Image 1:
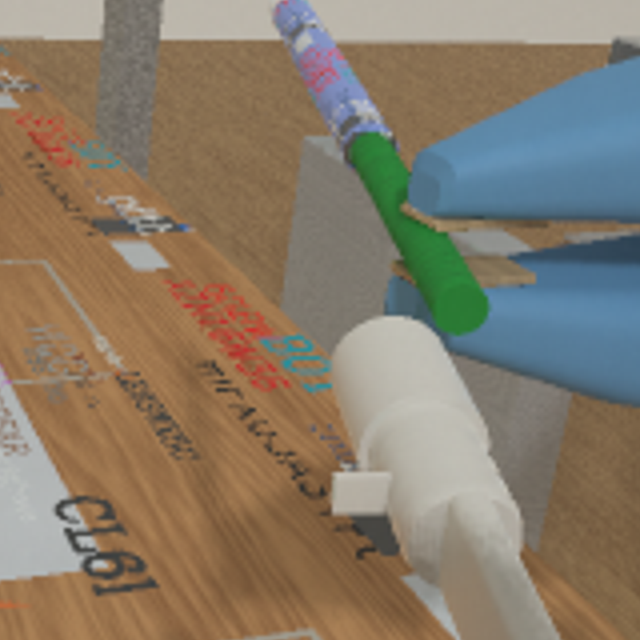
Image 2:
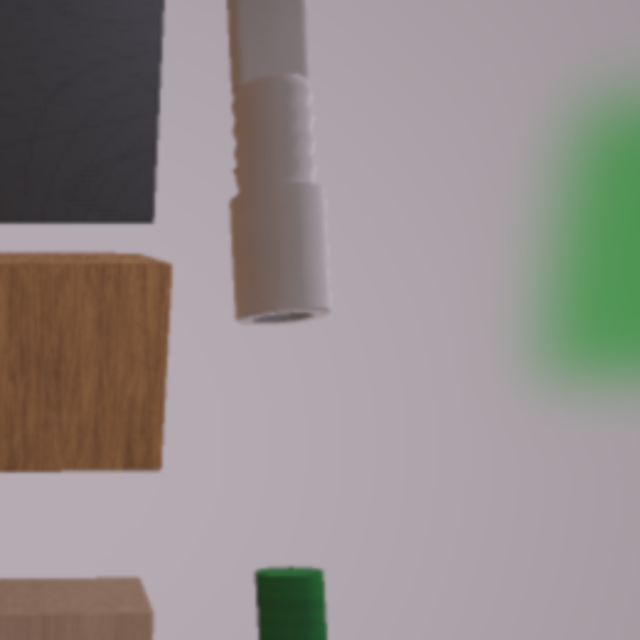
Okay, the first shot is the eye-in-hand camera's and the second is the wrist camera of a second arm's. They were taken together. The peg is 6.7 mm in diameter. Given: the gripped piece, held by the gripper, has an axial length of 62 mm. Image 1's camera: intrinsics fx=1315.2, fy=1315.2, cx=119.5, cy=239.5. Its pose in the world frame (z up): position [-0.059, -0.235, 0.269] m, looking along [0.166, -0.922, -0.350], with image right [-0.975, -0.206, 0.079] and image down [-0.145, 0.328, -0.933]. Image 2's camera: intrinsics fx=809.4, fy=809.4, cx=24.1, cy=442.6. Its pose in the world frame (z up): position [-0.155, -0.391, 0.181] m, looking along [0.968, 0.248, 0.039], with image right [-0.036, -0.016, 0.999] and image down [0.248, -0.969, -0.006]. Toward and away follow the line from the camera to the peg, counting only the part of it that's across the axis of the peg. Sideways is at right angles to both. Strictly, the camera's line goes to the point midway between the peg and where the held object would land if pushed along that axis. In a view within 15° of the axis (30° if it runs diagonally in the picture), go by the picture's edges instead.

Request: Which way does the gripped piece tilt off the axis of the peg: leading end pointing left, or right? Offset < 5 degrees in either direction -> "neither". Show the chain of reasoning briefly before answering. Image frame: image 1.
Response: Leading end at (387,367)
30 mm back along its center line: (472,560)
If it were straight, that would be at (467,560)
The difference has a component of 4.2 px right
At about 13.5 px/mm, that's 4.2 / 13.5 = 0.3 mm
Its rear end leans asin(0.3 / 30) = 1° that way, so its leading end points left
=> neither
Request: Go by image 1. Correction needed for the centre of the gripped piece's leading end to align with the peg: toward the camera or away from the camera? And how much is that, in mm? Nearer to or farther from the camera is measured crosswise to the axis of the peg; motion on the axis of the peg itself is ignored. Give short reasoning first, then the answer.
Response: Image 1: leading end at (387,367), peg at (461,310)
Image 2: leading end at (282,318), peg at (288,571)
Let g be the gap along the axis, d the offset away from image 1's camera, and s the offset to the right in image 1
s ≈ -9.6 mm
In image 1 it looks 1.5 mm out along the axis: 0.5 g + 0.86 d + 0.05 s = 1.5
In image 2 it looks 30.6 mm out along the axis: 0.99 g - 0.11 d - 0.09 s = 30.6
Solving: g = 28.5 mm, d = -14.2 mm
=> away, 14.2 mm
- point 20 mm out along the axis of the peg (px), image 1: (509,394)
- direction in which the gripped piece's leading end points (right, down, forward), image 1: [-0.03, -0.39, 0.92]
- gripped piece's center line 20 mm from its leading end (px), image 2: (274,155)
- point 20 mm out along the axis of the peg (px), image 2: (277,375)
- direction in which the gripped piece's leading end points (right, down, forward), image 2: [0.05, 1.00, -0.01]
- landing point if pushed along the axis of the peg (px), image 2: (296,550)
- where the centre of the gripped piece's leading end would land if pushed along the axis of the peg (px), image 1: (337,248)
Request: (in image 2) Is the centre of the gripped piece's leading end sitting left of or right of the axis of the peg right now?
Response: right
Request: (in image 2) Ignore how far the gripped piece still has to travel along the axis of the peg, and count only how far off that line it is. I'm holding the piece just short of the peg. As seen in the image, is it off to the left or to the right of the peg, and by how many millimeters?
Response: To the right, 0.9 mm
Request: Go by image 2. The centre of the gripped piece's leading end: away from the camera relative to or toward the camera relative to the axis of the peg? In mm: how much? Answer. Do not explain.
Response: away, 17.1 mm
